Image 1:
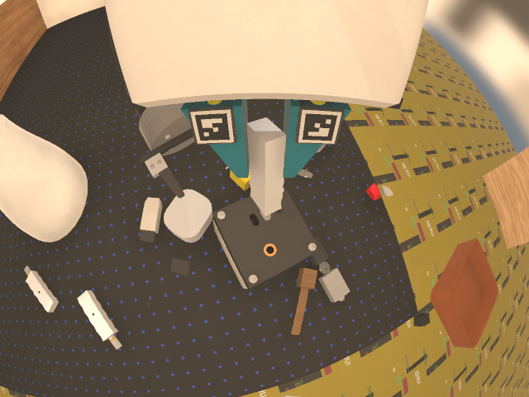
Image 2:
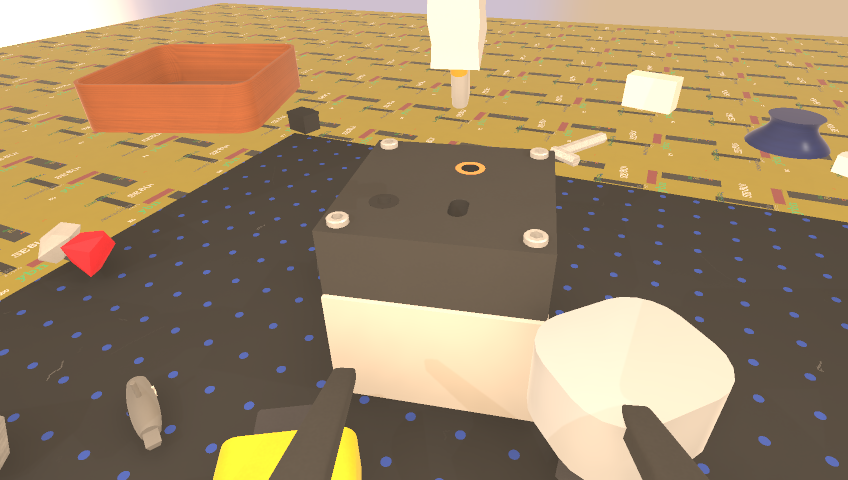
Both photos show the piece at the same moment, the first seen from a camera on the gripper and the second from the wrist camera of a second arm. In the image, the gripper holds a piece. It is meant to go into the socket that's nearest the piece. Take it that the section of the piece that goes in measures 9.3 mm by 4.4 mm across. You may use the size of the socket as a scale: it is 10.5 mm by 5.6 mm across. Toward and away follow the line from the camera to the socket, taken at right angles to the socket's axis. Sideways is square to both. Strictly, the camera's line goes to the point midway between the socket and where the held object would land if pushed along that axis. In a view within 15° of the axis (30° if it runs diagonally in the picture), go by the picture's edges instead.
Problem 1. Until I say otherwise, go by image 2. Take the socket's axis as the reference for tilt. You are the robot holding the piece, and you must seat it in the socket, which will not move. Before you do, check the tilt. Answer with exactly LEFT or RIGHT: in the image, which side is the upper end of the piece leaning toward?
LEFT
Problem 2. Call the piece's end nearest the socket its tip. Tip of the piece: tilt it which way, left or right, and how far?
2° to the left
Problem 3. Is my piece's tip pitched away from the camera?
Yes.
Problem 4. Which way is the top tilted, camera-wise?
Toward the camera.
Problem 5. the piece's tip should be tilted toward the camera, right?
yes
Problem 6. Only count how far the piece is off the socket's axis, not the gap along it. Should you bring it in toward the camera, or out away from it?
In toward the camera
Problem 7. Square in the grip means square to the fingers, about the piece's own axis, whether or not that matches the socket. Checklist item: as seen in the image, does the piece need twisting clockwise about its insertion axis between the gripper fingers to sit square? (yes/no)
Yes
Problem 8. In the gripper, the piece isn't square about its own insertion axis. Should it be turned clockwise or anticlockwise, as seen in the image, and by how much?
clockwise, 30°
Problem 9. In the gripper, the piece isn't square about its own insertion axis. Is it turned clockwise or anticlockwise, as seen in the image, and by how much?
anticlockwise, 30°
